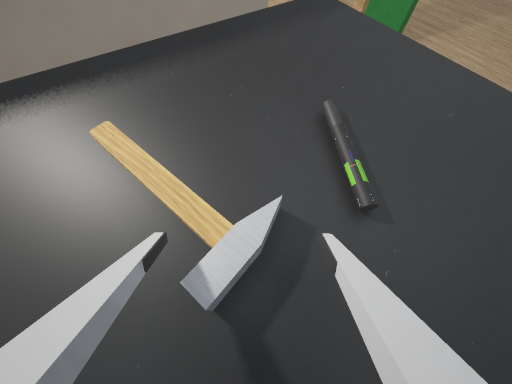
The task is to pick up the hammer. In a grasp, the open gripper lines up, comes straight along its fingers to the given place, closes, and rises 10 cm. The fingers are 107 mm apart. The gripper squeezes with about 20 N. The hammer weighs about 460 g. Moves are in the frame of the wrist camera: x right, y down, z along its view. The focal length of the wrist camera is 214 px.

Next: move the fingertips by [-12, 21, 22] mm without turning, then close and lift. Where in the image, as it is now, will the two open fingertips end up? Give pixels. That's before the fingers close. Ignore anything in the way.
[163, 256] and [295, 258]

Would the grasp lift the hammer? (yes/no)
yes
